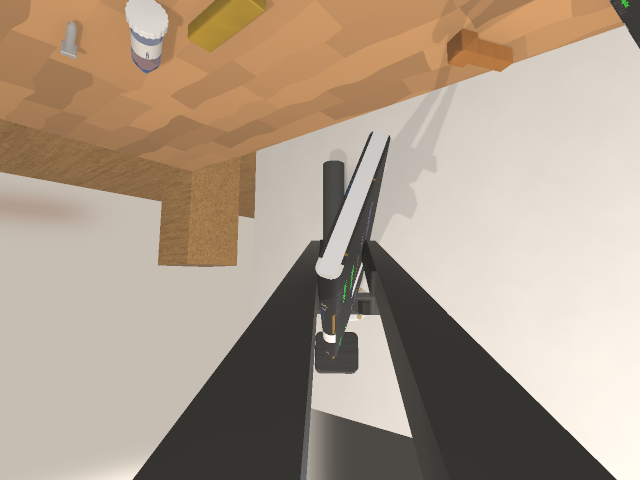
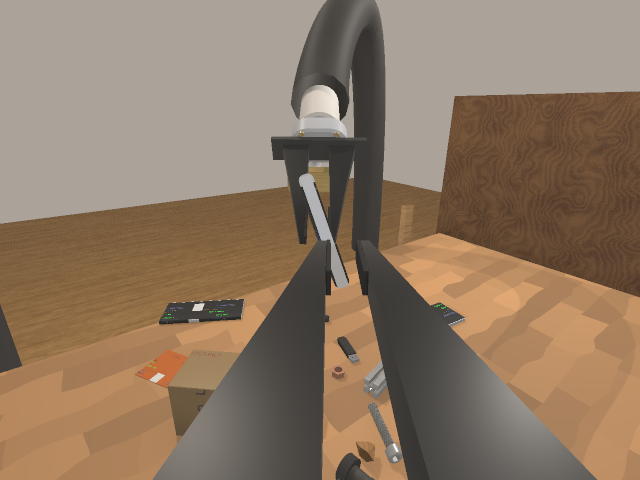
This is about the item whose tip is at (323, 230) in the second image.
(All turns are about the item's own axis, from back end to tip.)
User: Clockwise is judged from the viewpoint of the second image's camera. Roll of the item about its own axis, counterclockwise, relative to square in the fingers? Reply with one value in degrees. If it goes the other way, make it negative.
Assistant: 20

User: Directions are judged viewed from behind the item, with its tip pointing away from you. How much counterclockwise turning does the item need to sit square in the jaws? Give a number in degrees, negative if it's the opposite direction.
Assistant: 20

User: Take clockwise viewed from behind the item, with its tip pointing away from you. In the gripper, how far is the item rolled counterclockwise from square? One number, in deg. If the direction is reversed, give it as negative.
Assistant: -20

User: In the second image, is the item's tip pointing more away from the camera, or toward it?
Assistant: Toward

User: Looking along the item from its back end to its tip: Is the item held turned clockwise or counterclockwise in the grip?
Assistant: Clockwise
